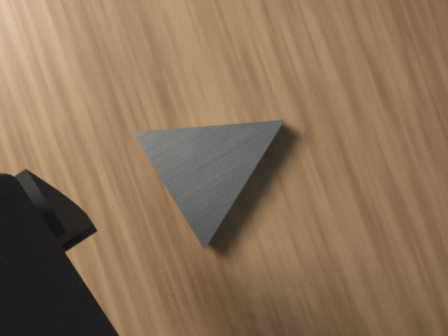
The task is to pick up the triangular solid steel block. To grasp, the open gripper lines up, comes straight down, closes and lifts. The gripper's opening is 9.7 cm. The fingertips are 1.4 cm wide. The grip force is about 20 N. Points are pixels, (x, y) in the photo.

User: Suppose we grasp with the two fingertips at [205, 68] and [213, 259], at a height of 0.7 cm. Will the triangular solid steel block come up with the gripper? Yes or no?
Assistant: Yes
